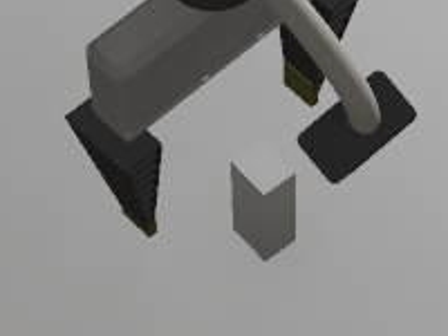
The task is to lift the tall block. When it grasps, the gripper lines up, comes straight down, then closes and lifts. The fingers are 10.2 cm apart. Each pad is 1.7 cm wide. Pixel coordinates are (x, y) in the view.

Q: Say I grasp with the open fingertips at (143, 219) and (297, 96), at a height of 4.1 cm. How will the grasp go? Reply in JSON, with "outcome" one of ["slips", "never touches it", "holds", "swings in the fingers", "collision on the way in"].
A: {"outcome": "never touches it"}
